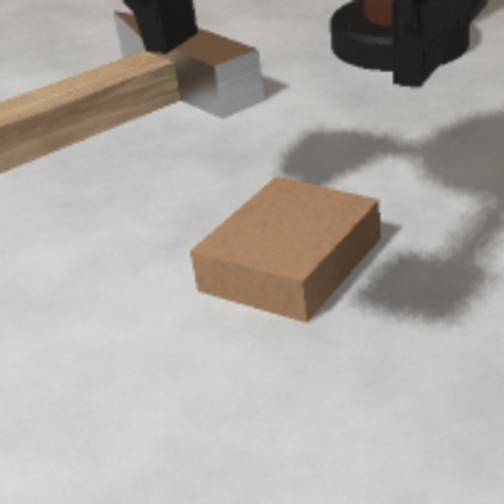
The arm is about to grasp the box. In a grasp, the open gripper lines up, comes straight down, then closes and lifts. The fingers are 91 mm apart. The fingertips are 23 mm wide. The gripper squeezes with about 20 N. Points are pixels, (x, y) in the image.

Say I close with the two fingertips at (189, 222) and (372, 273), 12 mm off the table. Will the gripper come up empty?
No
